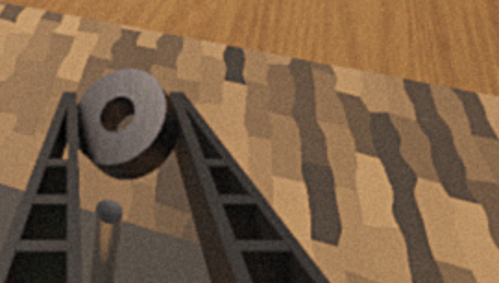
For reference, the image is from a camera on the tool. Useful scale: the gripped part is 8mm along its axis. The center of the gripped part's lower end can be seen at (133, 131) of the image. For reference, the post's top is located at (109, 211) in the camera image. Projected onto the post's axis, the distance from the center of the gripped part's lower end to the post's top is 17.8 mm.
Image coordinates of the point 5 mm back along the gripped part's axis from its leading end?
(123, 121)

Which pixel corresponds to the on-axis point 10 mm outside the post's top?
(112, 181)

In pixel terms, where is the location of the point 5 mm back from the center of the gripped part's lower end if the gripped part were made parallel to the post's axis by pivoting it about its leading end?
(135, 115)

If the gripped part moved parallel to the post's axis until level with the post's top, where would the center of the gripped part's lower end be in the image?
(126, 185)

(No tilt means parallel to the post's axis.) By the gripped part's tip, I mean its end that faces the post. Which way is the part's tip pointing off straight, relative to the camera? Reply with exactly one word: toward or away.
away

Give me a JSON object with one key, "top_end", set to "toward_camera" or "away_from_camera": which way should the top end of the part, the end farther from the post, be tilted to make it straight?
{"top_end": "away_from_camera"}

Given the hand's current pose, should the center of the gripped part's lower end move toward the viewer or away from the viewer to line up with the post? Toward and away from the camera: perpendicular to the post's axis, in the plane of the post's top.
toward

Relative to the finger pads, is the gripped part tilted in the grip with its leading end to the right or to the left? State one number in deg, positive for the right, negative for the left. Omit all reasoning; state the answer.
29

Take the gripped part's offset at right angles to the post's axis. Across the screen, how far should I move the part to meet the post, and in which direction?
3.3 mm to the left

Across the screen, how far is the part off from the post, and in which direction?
3.3 mm to the right

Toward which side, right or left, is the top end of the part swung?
left

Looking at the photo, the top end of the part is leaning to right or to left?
left

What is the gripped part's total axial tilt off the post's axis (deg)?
34 deg
